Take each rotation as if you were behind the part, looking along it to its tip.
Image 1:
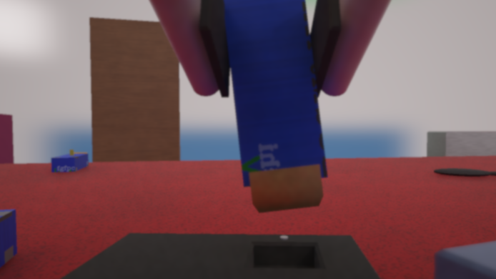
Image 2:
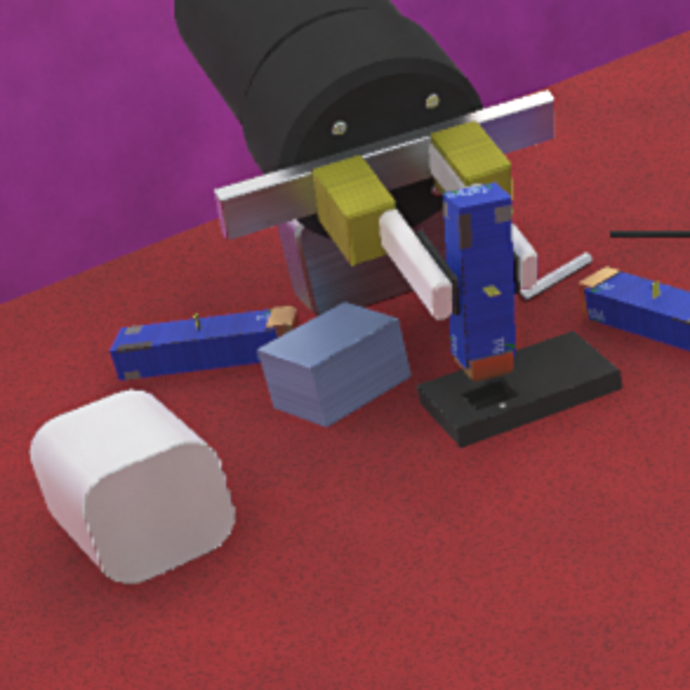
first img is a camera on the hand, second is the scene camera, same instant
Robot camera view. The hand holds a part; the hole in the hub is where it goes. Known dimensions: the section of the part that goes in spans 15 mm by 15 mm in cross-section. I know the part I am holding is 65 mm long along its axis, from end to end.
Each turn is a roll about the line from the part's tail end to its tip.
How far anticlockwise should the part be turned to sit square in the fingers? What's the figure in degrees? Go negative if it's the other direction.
1

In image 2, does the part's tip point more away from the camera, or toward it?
away
